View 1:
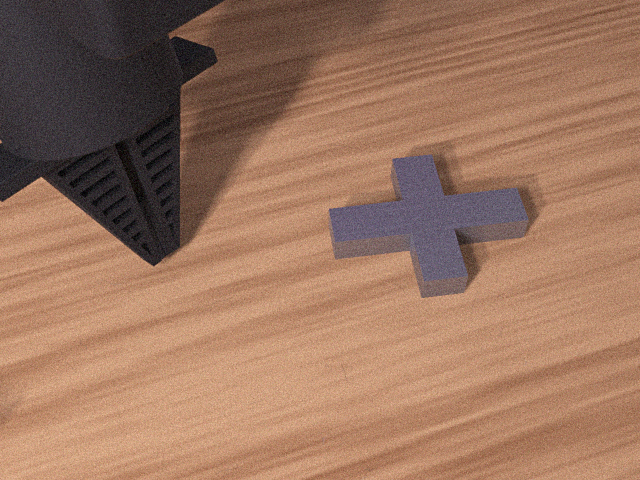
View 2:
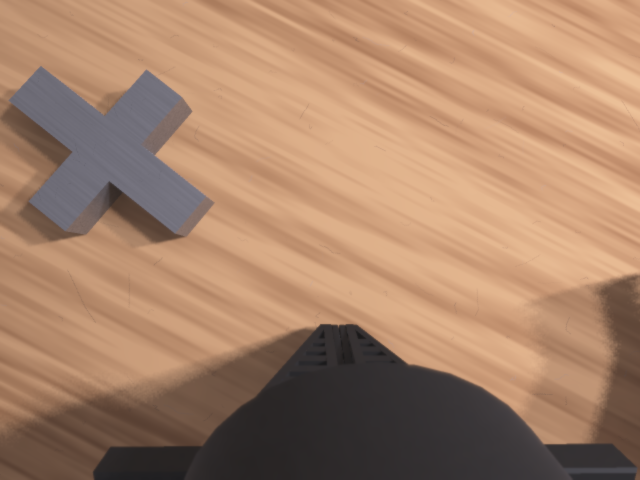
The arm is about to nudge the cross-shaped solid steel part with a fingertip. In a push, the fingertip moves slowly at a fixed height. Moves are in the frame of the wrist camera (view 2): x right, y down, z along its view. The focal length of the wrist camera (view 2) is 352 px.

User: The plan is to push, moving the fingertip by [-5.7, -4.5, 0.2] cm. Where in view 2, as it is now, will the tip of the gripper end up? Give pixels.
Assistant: [179, 204]

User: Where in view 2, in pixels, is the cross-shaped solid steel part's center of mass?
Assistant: [115, 153]

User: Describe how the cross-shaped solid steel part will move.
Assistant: It slides along with almost no turn.

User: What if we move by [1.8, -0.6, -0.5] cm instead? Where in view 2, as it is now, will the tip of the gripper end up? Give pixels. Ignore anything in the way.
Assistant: [393, 320]

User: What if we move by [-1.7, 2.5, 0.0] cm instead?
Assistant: [291, 405]

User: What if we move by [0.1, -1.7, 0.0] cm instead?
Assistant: [341, 284]
